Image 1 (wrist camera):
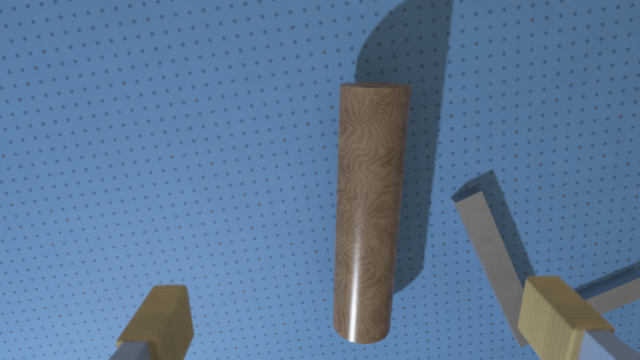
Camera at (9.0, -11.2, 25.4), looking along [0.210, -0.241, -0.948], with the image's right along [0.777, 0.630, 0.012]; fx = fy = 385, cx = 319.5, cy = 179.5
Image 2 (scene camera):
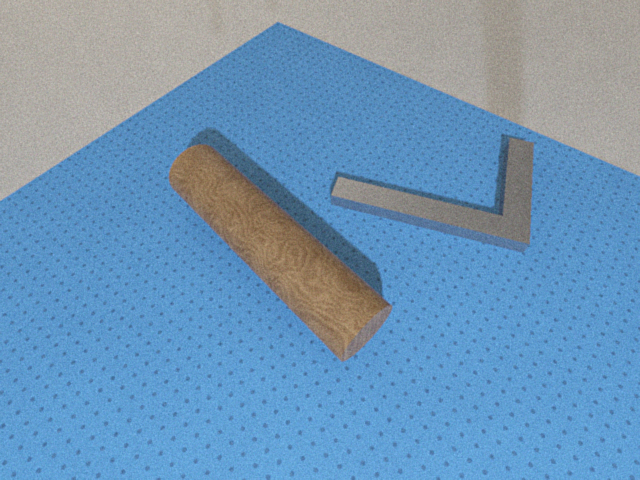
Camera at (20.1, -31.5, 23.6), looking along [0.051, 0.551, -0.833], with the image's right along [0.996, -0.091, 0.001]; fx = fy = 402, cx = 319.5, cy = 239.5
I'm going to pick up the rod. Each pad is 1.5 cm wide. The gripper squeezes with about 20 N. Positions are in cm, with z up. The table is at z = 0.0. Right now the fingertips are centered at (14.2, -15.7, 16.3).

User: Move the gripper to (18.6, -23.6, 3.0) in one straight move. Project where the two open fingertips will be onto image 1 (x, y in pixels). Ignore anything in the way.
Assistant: (242, 295) and (377, 292)

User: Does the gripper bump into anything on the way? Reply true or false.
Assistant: true
